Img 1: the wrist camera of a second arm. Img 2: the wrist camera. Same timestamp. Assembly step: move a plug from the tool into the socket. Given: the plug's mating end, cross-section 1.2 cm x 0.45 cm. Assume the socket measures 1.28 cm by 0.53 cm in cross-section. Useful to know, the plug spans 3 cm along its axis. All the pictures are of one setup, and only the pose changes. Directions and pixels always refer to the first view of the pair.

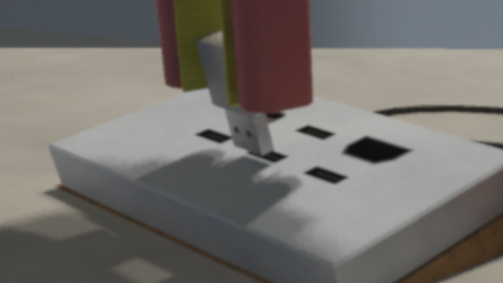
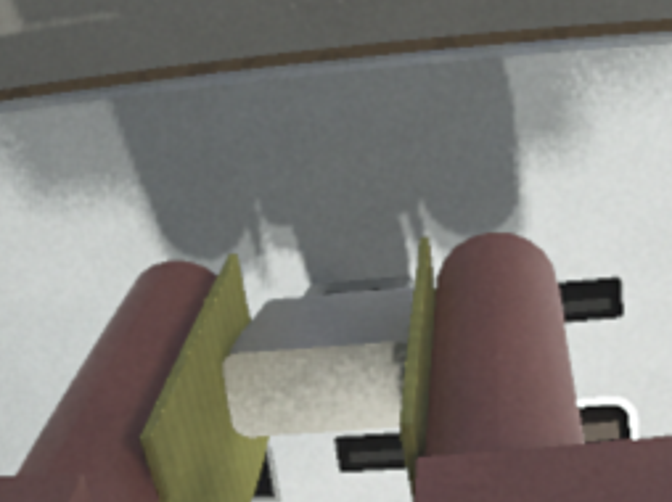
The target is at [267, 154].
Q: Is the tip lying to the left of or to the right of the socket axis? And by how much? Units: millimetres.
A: 3 mm left
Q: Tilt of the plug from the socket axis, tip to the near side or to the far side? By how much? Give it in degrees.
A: 1° to the far side
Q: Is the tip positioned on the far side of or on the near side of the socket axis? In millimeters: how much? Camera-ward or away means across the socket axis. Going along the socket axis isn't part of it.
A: 2 mm to the near side

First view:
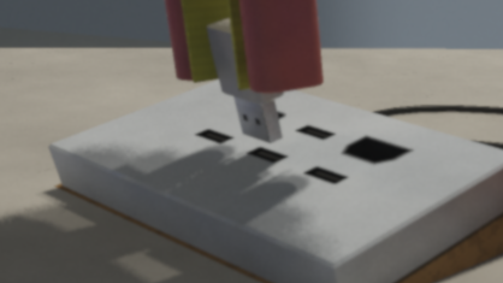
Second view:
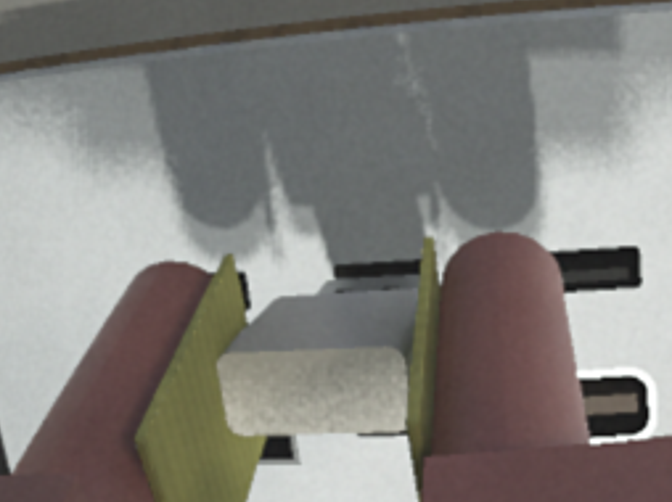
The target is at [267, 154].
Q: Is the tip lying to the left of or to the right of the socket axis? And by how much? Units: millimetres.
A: 0 mm
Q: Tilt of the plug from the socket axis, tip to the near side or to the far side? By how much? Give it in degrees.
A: 0°
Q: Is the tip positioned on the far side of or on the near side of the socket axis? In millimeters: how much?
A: 0 mm

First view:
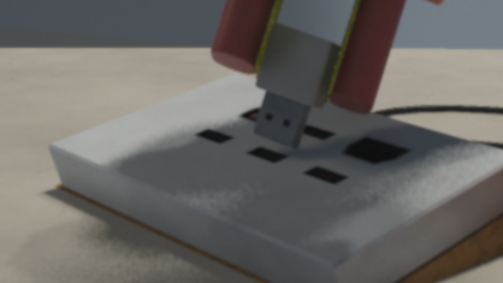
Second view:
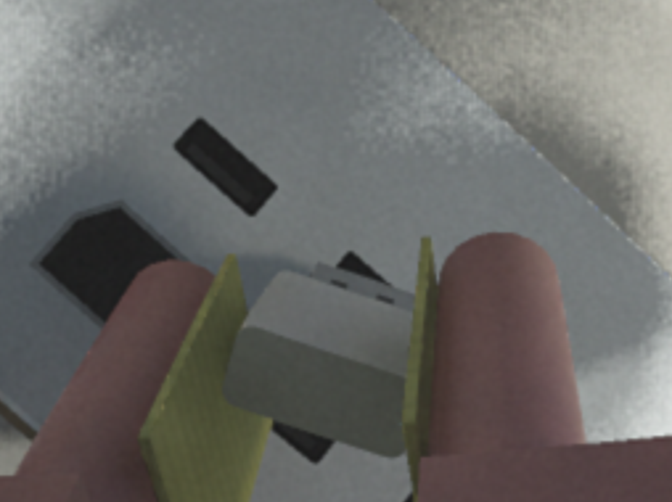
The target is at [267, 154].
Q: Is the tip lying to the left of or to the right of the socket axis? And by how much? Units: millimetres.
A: 3 mm right
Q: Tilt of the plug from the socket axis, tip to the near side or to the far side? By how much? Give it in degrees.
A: 18° to the near side

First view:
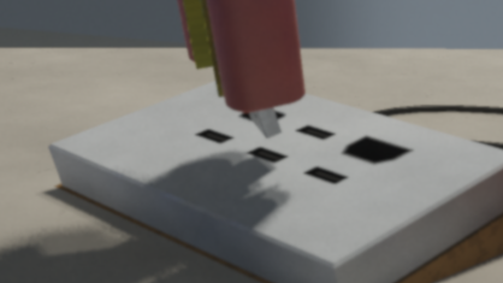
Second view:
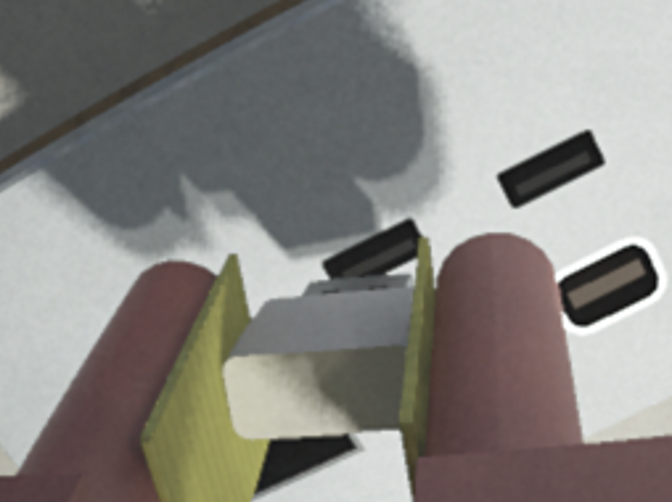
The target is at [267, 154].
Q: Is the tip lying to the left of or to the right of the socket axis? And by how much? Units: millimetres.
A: 2 mm right
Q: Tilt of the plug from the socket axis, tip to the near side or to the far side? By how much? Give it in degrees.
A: 7° to the far side
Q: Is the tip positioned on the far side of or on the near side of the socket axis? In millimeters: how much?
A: 1 mm to the near side

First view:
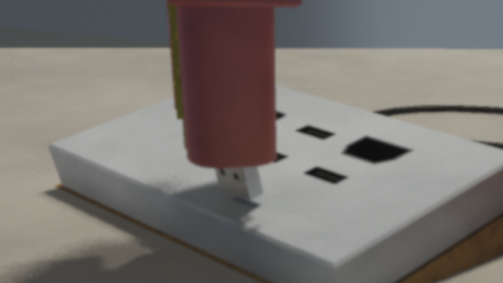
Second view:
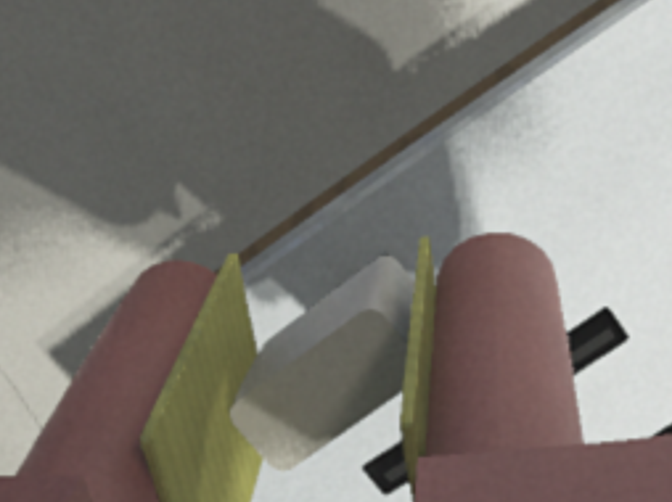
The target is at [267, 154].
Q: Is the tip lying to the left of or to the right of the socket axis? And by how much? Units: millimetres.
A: 8 mm left
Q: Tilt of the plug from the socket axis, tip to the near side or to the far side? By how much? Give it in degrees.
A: 1° to the near side
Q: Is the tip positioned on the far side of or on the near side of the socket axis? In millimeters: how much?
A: 25 mm to the near side
